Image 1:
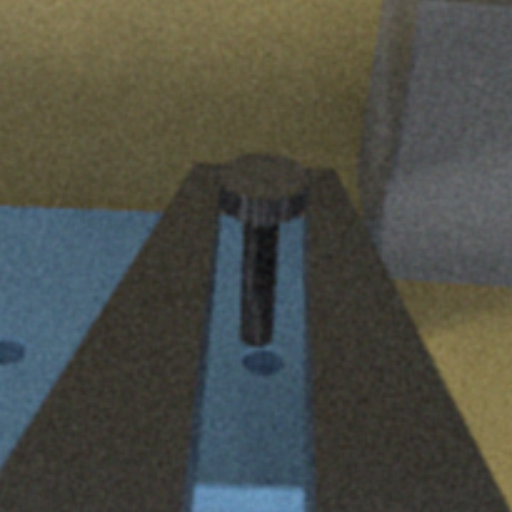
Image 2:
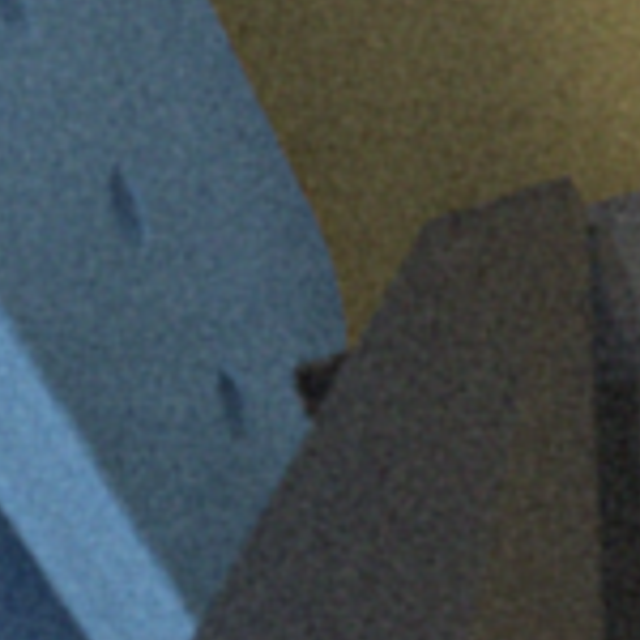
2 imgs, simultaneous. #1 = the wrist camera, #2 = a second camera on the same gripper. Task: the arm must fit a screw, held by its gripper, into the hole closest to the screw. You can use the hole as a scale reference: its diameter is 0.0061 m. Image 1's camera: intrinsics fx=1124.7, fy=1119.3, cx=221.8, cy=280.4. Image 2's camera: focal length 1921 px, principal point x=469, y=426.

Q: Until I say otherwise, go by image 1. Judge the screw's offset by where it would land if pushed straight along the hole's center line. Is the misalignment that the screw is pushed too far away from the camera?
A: No

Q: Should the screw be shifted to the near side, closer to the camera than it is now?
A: No

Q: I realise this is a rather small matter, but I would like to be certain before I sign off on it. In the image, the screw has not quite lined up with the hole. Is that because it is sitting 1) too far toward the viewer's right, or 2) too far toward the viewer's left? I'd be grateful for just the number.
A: 2

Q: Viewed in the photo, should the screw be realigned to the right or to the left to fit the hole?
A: Right

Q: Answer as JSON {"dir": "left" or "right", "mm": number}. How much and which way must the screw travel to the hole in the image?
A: {"dir": "right", "mm": 1.2}
